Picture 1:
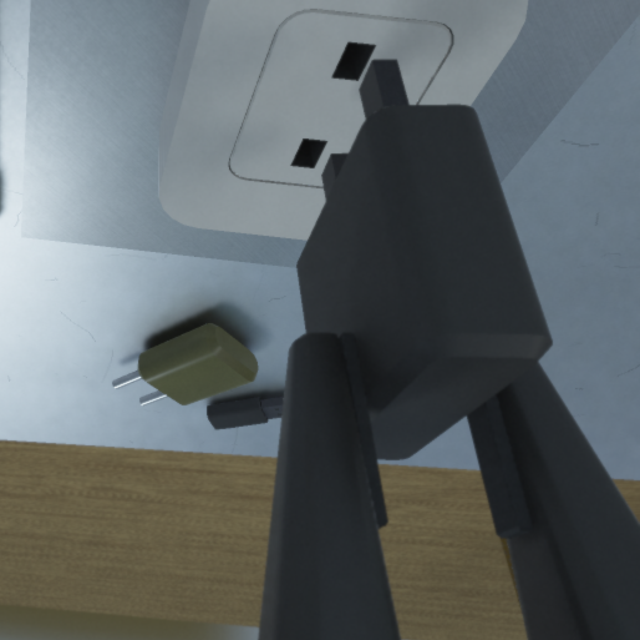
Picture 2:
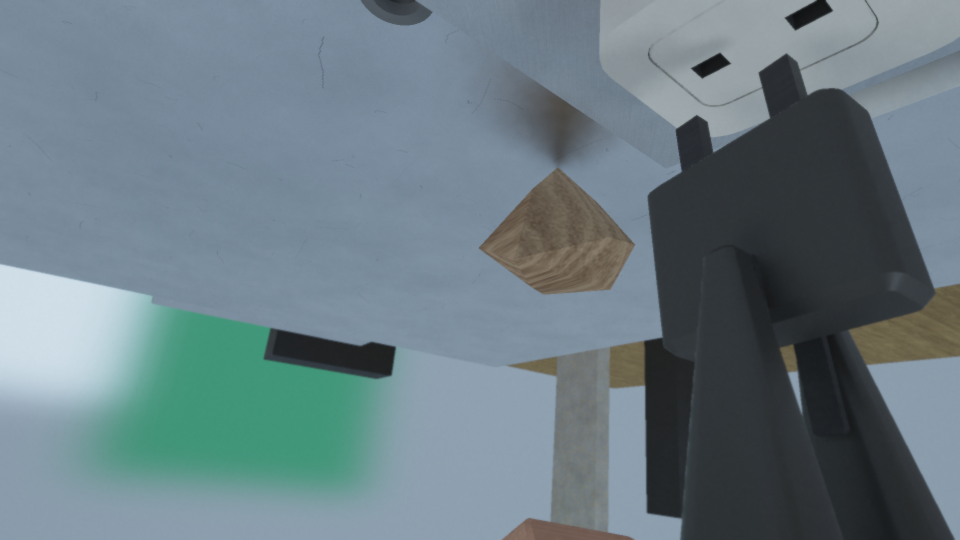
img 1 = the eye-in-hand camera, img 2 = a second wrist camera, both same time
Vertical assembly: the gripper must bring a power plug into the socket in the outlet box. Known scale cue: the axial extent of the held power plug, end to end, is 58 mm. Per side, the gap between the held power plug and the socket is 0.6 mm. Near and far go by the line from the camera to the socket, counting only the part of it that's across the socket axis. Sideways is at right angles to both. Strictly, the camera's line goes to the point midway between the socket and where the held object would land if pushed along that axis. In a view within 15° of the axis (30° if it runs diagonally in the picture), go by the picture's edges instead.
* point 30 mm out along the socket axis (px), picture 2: (768, 155)
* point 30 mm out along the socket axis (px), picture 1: (353, 217)
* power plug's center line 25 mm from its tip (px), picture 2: (750, 185)

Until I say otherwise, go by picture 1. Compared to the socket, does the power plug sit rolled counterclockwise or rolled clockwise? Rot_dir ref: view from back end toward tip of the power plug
counterclockwise

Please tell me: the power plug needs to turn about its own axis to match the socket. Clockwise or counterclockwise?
clockwise

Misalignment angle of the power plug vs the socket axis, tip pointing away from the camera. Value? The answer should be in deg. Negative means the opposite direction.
-7

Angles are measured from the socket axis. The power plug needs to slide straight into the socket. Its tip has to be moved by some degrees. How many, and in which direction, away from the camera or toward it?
7 degrees, away from the camera.
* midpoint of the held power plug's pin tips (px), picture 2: (731, 96)
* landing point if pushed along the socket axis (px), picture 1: (344, 82)
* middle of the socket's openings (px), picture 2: (756, 41)
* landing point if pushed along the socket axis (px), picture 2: (727, 56)

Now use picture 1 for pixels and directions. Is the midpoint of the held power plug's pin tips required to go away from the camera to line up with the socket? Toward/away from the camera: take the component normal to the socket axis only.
yes

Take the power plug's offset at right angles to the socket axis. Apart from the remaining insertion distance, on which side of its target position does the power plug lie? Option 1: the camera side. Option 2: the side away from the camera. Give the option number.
1
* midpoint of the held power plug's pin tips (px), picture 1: (354, 121)
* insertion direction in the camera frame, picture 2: [0.09, -0.93, 0.34]
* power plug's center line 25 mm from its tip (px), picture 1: (378, 231)
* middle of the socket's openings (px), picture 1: (329, 110)

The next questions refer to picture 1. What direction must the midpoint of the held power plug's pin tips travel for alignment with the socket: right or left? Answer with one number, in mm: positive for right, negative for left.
-3.8

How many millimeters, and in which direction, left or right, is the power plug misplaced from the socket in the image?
3.8 mm, right

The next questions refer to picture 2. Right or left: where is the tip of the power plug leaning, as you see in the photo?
left

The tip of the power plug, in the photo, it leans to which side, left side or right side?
left

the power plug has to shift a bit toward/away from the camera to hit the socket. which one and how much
toward, 2.3 mm

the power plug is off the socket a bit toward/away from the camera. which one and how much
away, 2.3 mm
